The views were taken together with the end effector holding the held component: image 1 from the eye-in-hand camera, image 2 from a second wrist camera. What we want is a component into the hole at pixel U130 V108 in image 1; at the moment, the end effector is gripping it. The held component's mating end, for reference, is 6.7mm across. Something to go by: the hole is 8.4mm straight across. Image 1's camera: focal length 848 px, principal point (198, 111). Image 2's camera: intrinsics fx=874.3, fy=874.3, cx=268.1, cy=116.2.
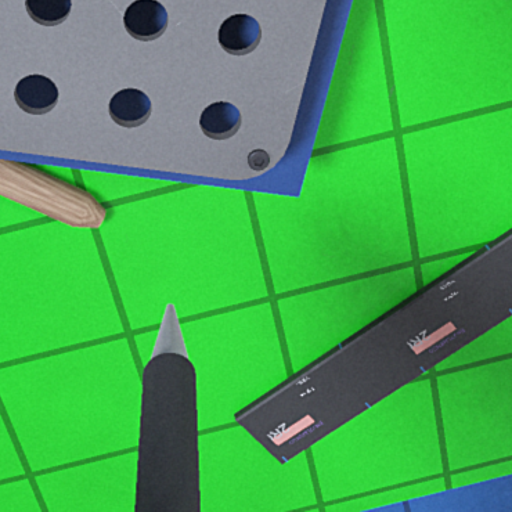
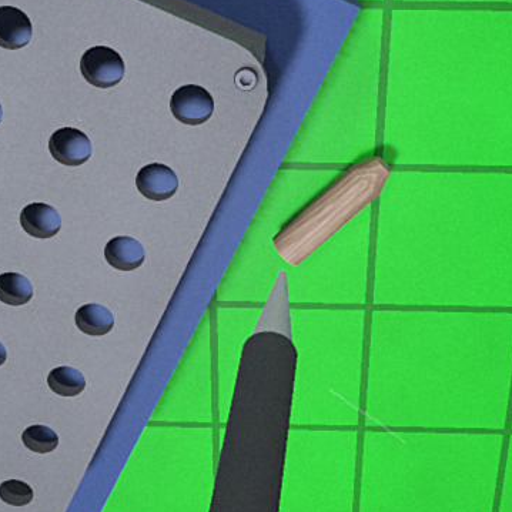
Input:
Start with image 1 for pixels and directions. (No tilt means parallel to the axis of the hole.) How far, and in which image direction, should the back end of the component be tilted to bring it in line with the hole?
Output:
4° to the right
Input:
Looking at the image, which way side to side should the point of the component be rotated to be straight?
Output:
Left
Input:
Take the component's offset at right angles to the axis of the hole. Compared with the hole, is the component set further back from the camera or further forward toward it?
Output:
Further back
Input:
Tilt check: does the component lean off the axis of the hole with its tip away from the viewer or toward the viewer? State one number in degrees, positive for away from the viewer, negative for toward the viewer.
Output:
5
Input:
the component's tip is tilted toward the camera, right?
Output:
no
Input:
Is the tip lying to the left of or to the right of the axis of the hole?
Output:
Right
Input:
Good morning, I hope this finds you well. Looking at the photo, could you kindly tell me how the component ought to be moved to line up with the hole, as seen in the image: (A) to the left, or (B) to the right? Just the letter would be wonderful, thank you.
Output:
A
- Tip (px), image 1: (170, 306)
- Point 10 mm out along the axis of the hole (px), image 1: (131, 129)
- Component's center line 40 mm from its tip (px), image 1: (168, 477)
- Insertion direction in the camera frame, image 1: [-0.10, -0.39, 0.91]
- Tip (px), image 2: (282, 273)
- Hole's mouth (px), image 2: (156, 182)
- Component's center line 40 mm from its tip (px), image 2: (250, 471)
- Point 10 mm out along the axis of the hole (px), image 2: (149, 207)
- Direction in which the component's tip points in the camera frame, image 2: [0.11, -0.44, 0.89]
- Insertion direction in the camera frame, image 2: [0.02, -0.39, 0.92]
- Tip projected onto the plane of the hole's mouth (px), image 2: (283, 184)
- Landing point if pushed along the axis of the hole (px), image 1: (160, 215)
